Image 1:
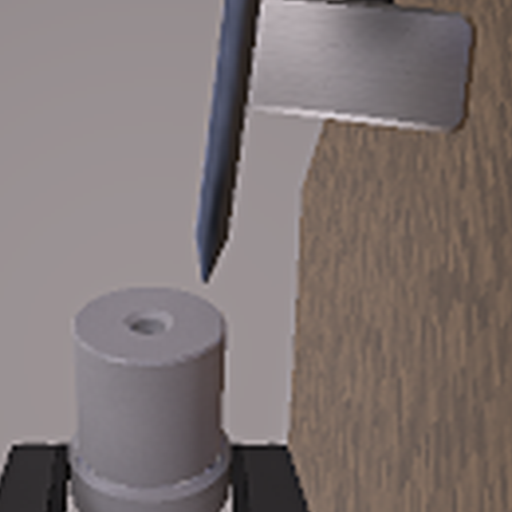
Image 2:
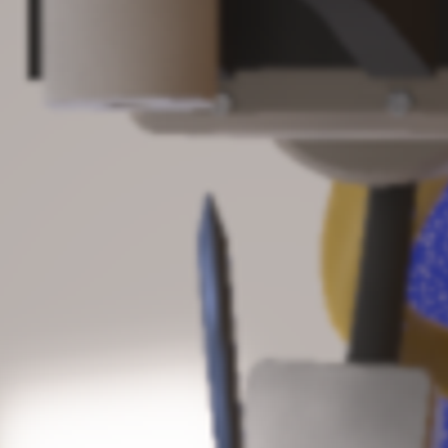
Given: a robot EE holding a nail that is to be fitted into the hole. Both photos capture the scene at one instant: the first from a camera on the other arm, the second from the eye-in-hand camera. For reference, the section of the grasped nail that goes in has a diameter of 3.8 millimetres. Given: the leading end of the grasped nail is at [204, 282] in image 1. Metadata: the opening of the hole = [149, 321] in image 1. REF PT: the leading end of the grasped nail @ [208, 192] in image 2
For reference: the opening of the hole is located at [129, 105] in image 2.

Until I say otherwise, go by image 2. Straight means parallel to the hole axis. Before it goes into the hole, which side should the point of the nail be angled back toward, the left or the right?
It should be angled back toward the right.

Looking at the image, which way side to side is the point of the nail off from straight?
Left

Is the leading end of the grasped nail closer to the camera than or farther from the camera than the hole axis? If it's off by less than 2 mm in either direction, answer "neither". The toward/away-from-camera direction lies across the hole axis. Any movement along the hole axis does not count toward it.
farther

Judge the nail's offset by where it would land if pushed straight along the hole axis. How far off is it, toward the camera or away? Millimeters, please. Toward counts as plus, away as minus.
-5.4 mm

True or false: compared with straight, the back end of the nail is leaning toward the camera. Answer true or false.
true

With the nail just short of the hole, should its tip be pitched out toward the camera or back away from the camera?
Out toward the camera
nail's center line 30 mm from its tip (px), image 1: [240, 15]
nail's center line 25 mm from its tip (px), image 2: [225, 405]
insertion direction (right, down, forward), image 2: [0.00, -0.98, -0.21]
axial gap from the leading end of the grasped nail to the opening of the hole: 9.8 mm
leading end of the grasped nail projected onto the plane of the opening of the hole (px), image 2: [208, 108]
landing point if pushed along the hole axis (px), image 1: [202, 356]

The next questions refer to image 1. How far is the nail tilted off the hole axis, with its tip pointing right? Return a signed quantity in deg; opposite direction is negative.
-6
